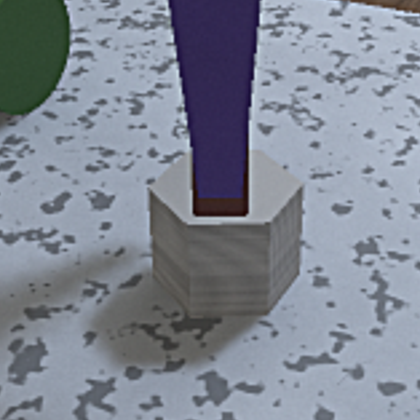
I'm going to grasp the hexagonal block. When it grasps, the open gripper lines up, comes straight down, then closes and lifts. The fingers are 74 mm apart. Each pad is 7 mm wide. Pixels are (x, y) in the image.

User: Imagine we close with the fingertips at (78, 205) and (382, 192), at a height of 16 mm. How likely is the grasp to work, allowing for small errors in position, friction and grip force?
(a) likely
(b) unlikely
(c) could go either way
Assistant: c
